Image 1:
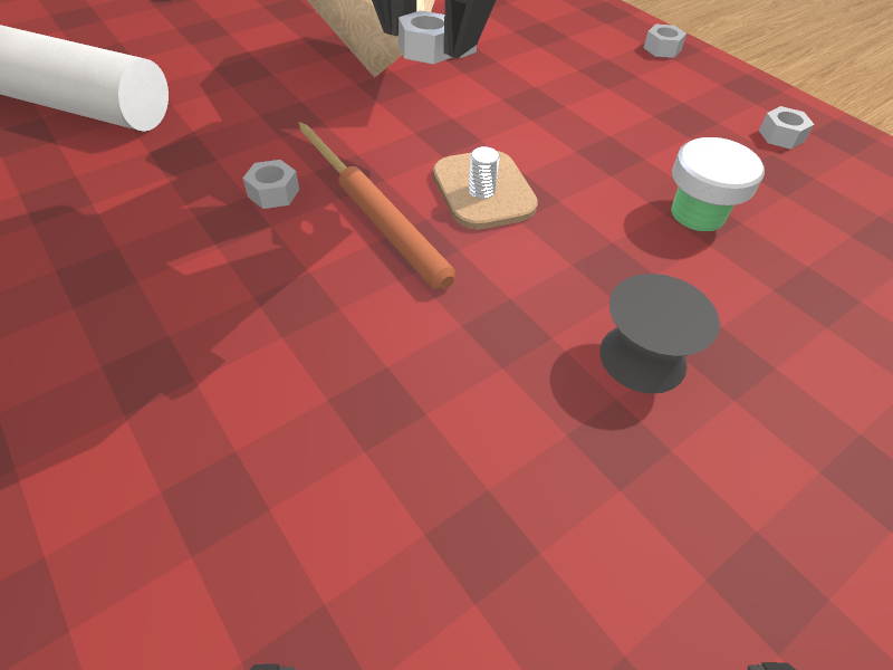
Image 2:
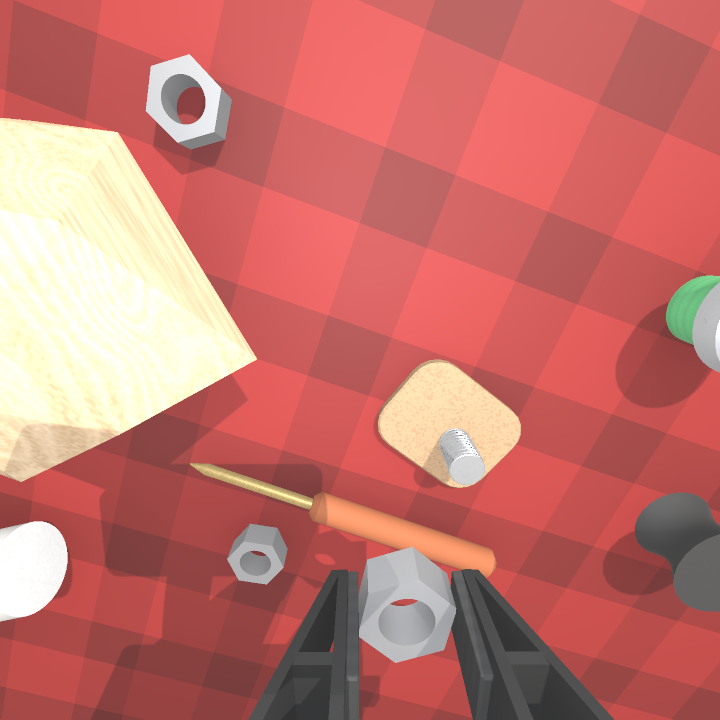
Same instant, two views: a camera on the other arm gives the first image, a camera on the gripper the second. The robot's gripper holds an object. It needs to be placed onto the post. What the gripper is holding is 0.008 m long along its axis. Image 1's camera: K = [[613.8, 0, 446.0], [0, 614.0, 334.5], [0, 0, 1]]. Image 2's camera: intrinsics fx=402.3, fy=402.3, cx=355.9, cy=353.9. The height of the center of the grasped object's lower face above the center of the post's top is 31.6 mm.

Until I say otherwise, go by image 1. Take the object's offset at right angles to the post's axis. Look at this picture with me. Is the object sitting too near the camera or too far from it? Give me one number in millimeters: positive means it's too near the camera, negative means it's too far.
-6.5 mm

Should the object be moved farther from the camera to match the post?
No

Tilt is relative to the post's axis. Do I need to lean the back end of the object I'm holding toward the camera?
Yes.

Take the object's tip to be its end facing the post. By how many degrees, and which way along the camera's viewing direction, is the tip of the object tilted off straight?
3° toward the camera

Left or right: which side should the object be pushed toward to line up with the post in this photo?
right

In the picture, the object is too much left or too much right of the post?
Too much left
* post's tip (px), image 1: [485, 154]
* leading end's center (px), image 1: [426, 51]
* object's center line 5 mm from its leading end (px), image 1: [427, 34]
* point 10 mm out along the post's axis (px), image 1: [487, 128]
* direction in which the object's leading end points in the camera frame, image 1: [-0.07, 0.67, 0.74]
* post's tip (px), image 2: [467, 470]
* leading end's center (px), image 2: [401, 584]
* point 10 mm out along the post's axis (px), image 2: [478, 493]
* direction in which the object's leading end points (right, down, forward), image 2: [0.00, -0.23, 0.97]
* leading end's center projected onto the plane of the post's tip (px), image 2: [389, 487]
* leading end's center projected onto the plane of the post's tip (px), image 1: [426, 140]
